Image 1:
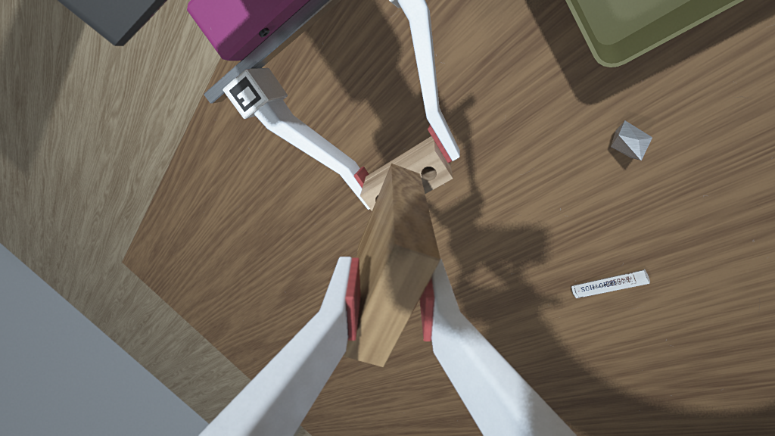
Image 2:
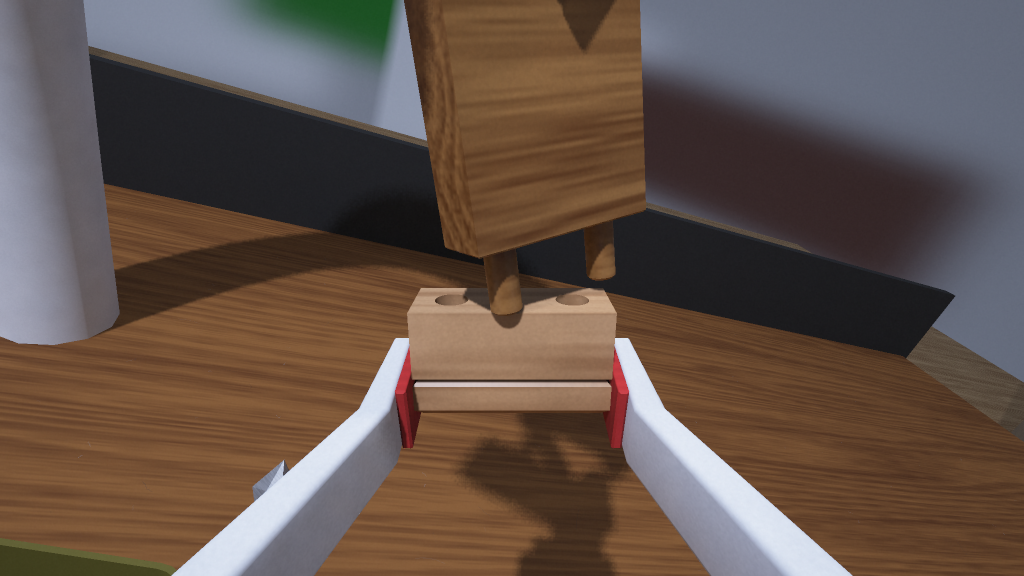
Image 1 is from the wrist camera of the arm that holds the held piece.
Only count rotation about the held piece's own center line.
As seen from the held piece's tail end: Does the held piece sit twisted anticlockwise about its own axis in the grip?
no
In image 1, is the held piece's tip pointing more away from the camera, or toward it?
away
